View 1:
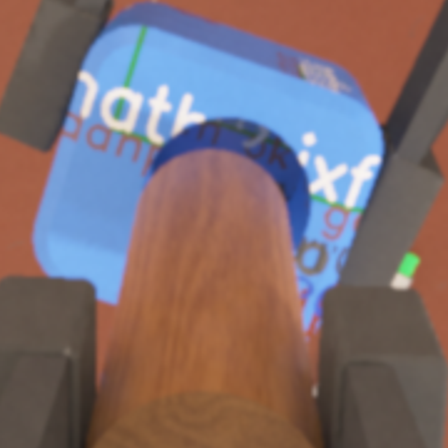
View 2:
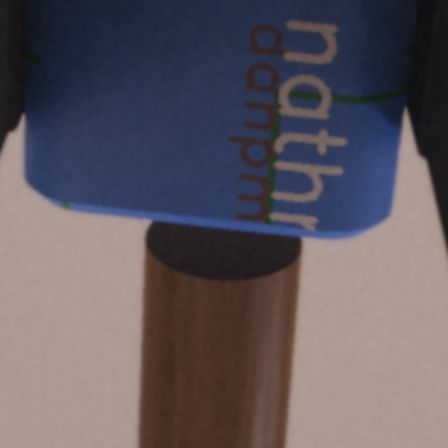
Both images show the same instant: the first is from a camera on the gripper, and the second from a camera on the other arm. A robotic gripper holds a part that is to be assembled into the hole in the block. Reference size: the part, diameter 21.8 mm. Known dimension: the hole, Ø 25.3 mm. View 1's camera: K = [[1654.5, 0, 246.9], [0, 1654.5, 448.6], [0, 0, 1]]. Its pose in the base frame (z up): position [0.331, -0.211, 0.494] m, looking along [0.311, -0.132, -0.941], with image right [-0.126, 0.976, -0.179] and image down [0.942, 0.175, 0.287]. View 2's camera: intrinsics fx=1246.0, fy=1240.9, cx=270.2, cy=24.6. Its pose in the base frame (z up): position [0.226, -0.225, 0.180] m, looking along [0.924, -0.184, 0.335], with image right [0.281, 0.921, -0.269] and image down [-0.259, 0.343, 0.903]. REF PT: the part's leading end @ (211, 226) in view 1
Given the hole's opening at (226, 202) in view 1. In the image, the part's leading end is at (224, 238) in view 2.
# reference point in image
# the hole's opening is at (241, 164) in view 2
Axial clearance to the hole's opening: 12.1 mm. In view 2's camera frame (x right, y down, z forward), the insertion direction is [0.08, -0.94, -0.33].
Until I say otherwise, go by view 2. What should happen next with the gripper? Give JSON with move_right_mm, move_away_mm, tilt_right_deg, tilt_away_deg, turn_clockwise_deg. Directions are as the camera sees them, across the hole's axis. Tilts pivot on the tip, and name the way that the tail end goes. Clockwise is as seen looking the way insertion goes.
{"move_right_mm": 1.6, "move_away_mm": -1.6, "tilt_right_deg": -1, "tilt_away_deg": -1, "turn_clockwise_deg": 0}
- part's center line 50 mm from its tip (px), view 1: (208, 331)
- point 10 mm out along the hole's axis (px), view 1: (226, 217)
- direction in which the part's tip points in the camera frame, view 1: [-0.01, -0.37, 0.93]
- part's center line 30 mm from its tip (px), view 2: (213, 418)
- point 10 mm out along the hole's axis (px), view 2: (236, 231)
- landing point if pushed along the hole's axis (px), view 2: (230, 159)
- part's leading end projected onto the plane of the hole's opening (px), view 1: (212, 207)
